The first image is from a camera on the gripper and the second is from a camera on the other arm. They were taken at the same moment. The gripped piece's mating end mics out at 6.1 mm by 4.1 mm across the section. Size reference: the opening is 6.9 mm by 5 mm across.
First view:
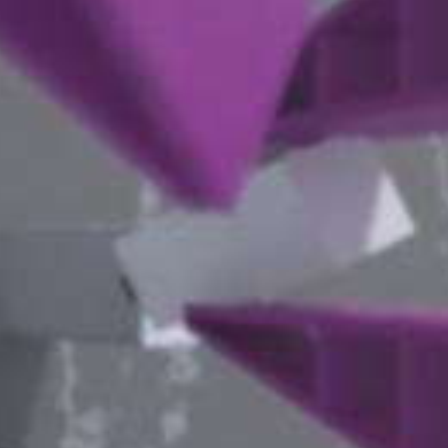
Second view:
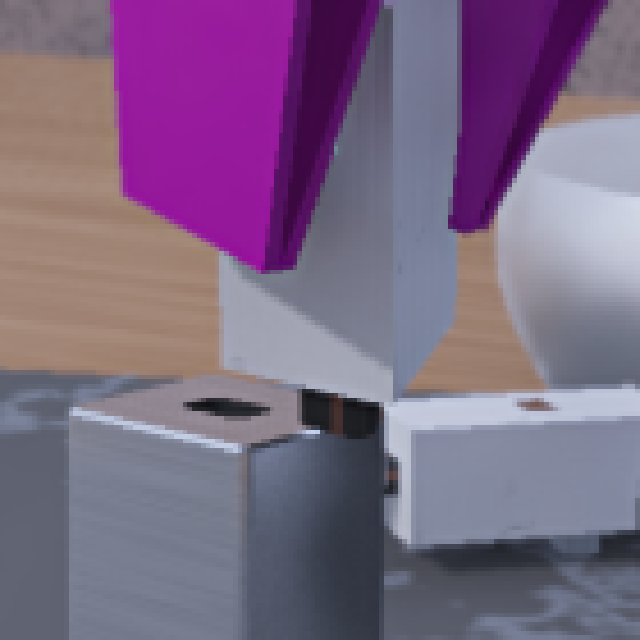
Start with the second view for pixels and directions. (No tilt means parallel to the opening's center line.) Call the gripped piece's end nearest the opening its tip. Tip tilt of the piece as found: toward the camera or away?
As found, the tip is tilted 19.9° away from the camera.

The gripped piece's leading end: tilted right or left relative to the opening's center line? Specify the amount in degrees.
Right, 1.3 degrees

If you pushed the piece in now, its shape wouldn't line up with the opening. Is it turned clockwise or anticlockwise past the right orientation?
It's turned anticlockwise past it.

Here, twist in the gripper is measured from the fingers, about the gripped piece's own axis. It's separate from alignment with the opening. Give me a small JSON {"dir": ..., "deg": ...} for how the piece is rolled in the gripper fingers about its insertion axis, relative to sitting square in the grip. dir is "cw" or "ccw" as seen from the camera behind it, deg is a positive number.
{"dir": "ccw", "deg": 19.3}

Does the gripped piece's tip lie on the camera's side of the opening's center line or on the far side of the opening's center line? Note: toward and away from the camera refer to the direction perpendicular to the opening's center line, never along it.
Camera's side

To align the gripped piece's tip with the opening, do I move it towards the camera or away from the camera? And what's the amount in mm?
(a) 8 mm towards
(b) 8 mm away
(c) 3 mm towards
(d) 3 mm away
b
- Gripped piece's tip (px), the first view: (140, 283)
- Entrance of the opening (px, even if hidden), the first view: (191, 284)
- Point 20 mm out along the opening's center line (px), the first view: (317, 288)
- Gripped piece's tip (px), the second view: (341, 420)
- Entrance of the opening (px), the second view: (227, 407)
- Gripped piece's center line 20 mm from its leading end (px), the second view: (339, 186)
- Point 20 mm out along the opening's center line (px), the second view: (228, 154)
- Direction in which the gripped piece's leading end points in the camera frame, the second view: [0.01, 0.90, 0.43]
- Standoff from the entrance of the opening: 1 mm
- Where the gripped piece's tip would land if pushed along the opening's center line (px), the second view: (341, 433)
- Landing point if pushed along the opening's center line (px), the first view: (134, 283)
